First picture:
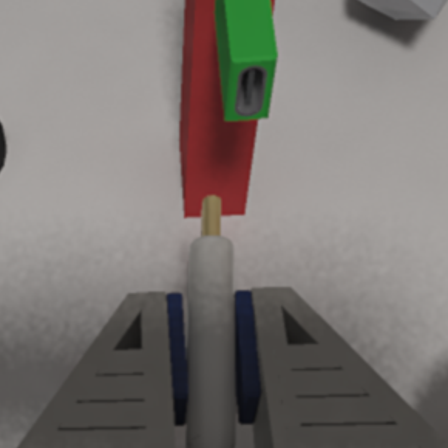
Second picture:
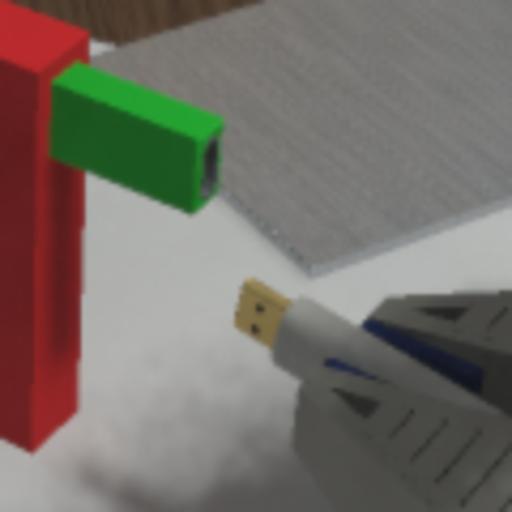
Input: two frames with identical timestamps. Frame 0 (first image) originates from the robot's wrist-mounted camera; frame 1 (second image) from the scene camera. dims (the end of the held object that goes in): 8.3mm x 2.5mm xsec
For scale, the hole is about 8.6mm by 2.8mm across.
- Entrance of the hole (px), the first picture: (250, 91)
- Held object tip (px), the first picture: (210, 209)
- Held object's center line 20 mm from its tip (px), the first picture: (210, 336)
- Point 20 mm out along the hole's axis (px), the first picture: (264, 209)
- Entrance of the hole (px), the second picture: (210, 167)
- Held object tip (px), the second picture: (241, 301)
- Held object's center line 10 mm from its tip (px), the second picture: (307, 341)
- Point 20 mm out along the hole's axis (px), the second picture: (351, 224)
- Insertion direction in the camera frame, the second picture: [-0.77, -0.36, 0.52]
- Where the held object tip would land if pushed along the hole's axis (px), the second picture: (182, 275)
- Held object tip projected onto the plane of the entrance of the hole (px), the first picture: (206, 162)
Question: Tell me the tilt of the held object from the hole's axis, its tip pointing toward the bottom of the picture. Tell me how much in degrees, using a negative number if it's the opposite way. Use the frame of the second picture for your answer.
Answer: -7
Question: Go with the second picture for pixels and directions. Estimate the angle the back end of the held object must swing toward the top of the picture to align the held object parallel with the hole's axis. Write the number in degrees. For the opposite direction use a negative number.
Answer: 7
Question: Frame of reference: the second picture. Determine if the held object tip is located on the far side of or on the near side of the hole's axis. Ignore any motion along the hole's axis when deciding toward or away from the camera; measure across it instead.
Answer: Far side
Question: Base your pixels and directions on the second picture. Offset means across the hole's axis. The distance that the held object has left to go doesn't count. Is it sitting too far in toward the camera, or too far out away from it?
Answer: Too far out away from it
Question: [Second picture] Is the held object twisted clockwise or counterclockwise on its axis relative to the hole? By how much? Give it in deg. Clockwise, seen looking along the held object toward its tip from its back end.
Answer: 0 degrees
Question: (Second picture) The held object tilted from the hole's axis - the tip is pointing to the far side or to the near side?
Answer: Near side
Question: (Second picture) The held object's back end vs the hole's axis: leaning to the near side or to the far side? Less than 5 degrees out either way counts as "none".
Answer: none
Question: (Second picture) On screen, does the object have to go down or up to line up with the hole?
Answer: Up
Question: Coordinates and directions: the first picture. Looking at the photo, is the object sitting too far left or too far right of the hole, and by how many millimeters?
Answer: Too far left, 6.9 mm
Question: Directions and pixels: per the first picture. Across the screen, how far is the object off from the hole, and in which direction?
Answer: 6.9 mm to the left
